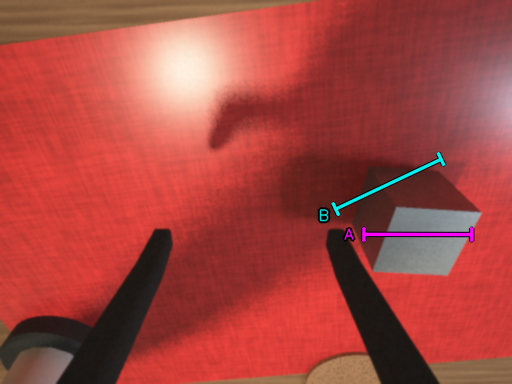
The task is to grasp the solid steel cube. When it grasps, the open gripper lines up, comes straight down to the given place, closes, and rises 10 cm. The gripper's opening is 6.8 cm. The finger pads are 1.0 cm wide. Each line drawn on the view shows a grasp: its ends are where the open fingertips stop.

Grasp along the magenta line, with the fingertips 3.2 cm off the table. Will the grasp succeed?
Yes.
